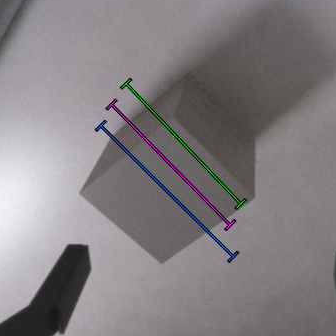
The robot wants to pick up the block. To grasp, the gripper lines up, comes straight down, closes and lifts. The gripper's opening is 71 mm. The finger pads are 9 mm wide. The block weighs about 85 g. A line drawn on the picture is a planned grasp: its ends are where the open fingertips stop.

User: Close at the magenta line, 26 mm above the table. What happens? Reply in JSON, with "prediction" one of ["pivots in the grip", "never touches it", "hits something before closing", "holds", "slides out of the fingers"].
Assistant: {"prediction": "holds"}
